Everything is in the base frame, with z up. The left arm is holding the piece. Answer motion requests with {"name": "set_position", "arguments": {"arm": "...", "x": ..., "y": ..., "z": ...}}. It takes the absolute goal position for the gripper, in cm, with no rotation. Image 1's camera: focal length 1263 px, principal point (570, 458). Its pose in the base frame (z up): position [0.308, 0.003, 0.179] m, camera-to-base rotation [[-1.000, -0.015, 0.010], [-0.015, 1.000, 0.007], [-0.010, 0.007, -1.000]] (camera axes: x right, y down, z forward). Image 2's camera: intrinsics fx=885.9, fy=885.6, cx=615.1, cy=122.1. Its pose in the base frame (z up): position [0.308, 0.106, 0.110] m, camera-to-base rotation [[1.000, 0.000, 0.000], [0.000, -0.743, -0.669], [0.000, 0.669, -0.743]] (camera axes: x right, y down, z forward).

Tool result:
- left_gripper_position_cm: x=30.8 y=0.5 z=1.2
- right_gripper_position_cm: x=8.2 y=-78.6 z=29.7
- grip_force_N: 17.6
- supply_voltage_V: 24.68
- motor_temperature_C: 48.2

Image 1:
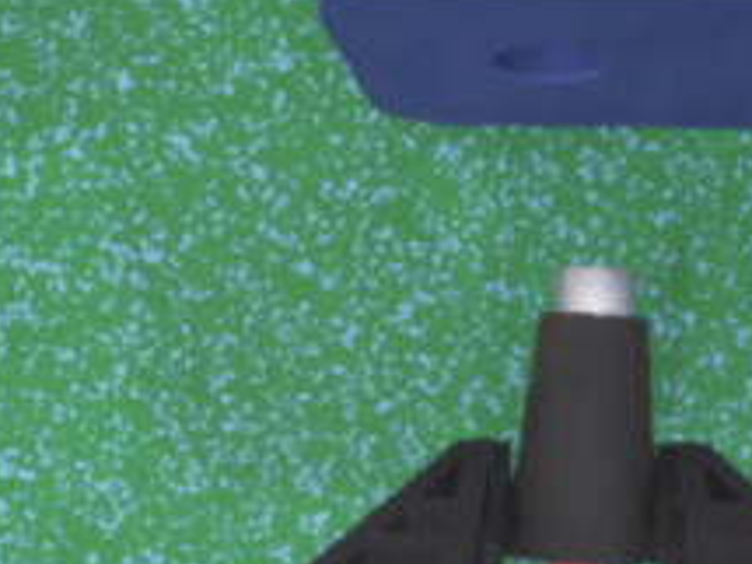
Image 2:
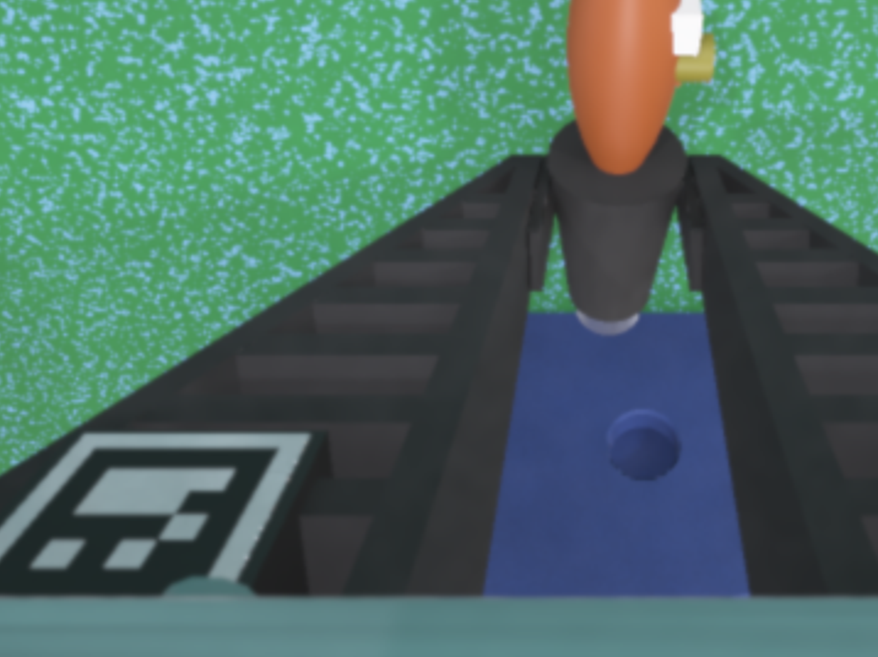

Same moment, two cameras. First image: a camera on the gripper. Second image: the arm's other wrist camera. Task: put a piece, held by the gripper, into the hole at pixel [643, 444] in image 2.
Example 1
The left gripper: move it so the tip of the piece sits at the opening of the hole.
{"name": "set_position", "arguments": {"arm": "left", "x": 31.4, "y": -1.7, "z": 2.5}}

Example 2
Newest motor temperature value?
48.2 C

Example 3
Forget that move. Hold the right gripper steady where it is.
{"name": "set_position", "arguments": {"arm": "right", "x": 8.2, "y": -78.6, "z": 29.7}}
